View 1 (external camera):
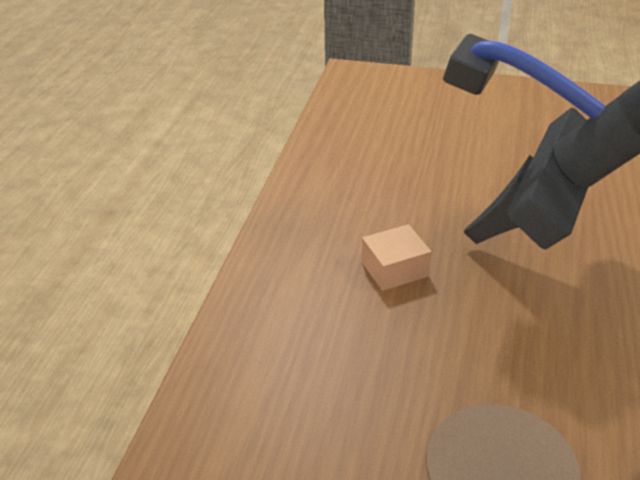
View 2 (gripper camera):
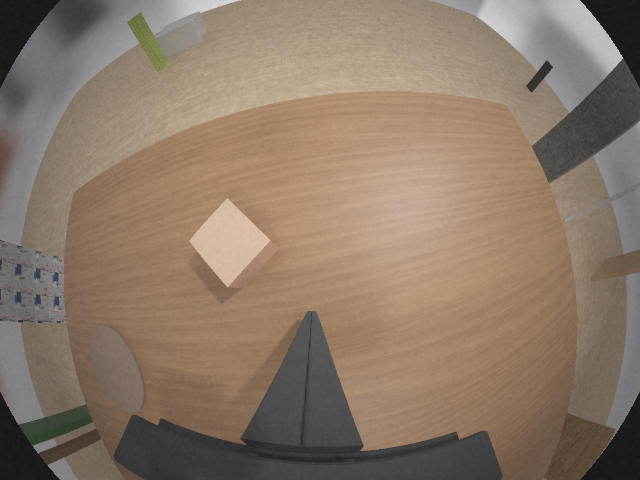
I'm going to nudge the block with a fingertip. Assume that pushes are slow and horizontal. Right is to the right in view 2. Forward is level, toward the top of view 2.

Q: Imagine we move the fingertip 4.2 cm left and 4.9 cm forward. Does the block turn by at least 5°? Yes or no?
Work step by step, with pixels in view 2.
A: The push goes from [312, 319] to [254, 248].
In view 2, it goes mostly up.
The center of mass is at [234, 244].
The push's line passes right of the center of mass.
Pushing up, right of the center of mass, turns it counterclockwise.
Answer: Yes
